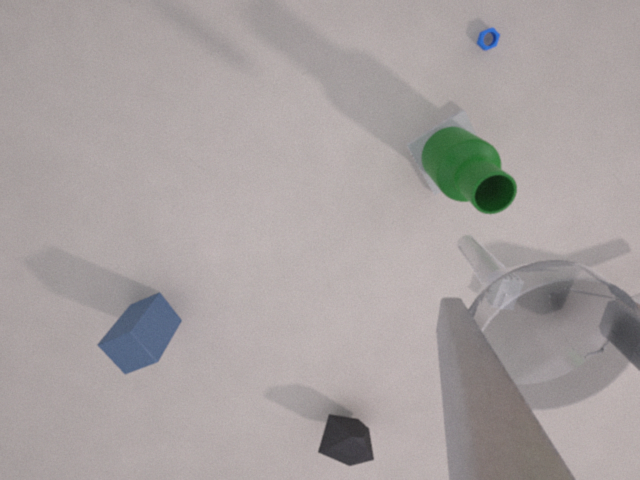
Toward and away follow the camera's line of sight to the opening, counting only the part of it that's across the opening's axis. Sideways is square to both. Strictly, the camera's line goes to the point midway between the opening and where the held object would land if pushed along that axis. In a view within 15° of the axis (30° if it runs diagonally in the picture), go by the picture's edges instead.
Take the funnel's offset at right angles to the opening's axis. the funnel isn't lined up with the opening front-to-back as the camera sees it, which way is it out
back, away from the camera

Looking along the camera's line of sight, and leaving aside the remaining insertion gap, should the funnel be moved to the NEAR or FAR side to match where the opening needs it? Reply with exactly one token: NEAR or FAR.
NEAR

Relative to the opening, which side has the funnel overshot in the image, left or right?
Left

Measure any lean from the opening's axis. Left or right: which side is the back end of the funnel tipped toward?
Right

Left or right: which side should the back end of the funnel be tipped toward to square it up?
Left

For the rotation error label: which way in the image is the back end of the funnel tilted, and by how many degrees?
Right, 3°
